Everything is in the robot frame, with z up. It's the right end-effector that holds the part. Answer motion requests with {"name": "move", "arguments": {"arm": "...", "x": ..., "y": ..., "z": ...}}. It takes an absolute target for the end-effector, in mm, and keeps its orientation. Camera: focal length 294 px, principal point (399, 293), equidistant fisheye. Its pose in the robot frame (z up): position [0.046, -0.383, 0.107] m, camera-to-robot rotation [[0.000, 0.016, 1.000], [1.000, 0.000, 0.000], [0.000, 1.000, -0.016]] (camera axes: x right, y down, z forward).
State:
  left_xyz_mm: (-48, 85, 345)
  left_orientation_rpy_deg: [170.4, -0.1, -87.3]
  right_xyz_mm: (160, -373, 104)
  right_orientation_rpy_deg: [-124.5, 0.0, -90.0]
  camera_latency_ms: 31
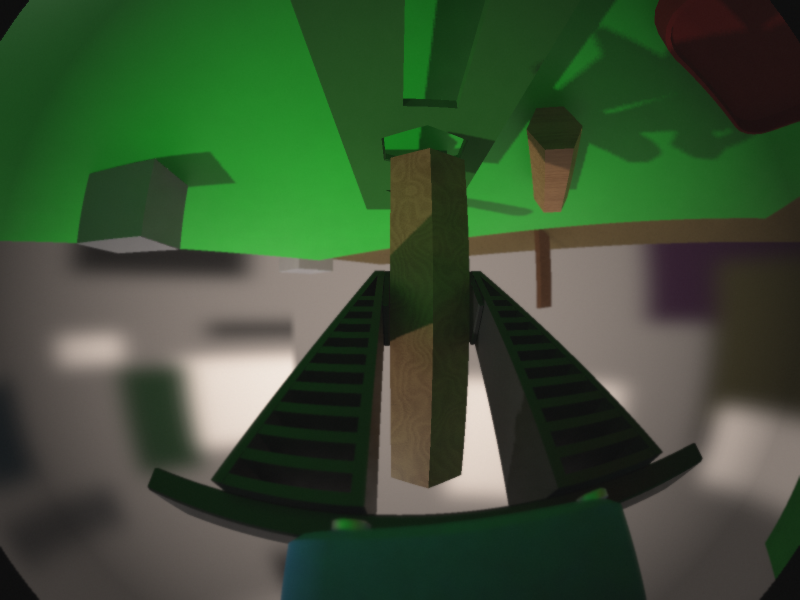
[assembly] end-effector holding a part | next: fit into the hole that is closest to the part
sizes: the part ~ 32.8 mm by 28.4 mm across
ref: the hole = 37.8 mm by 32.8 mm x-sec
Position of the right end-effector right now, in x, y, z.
(160, -373, 104)
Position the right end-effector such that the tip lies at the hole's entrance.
{"name": "move", "arguments": {"arm": "right", "x": 161, "y": -374, "z": 95}}
